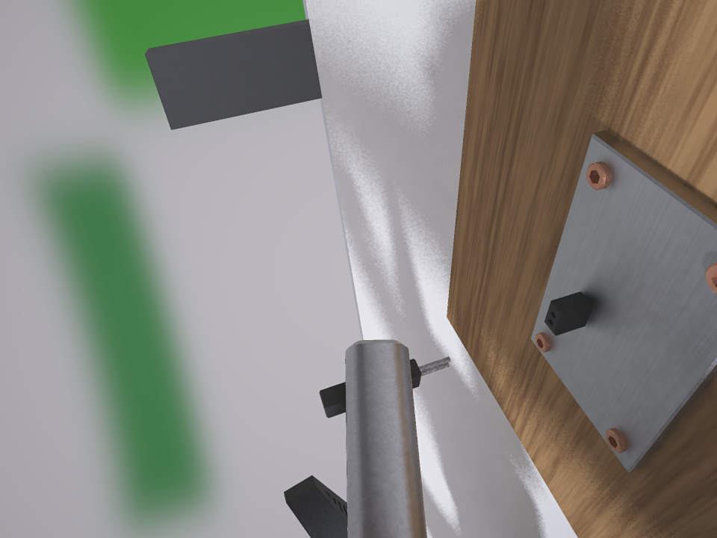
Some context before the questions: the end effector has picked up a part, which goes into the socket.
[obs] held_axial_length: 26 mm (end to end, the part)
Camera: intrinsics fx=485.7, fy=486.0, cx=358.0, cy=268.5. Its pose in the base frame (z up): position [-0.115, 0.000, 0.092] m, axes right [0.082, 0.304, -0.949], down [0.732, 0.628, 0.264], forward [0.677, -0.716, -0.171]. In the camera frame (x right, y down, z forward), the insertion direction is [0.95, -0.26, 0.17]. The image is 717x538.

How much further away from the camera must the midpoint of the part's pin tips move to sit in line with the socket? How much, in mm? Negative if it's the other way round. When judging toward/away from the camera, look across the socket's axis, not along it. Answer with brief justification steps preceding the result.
Tip at (449, 361), socket at (551, 318)
Gap along the axis ≈ 25.7 mm
Pushed straight in, it lands at (562, 324)
Its miss has a component of 7.9 px closer to the camera
Scale that way ≈ 2.46 px/mm
Offset = 7.9 / 2.46 = 3.2 mm
Answer: 3.2
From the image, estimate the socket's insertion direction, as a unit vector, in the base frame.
[0.00, 0.00, -1.00]
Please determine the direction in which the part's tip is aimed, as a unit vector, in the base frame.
[-0.03, 0.00, -1.00]
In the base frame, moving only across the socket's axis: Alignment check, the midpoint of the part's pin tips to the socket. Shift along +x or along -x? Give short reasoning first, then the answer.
Move down in the image ≈ -1.8 mm, along [0.55, 0.83, 0.00]
Move farther from the camera ≈ 3.2 mm, along [0.83, -0.55, 0.00]
x: -1.8 × 0.55 + 3.2 × 0.83 = 1.7 mm
Answer: +x
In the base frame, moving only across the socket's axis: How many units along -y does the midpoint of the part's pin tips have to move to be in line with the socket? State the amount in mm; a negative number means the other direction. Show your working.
Move down in the image ≈ -1.8 mm, along [0.55, 0.83, 0.00]
Move farther from the camera ≈ 3.2 mm, along [0.83, -0.55, 0.00]
y: -1.8 × 0.83 + 3.2 × -0.55 = -3.3 mm
Answer: 3.3
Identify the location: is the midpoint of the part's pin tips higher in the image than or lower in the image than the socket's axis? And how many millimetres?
1.8 mm lower
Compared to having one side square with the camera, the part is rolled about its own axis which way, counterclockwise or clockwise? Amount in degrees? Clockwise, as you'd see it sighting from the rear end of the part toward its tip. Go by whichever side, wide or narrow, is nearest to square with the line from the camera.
20 degrees counterclockwise
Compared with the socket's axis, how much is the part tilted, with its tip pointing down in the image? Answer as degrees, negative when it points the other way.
-1
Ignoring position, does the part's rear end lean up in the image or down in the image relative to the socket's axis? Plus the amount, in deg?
1 degree down
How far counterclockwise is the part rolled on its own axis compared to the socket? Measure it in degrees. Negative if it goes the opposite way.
-10
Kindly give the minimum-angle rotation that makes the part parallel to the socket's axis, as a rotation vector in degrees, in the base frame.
[0, -2, 0]
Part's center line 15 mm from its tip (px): (377, 386)
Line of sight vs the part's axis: 75 degrees
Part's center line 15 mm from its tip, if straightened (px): (377, 384)
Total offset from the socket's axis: 3.7 mm
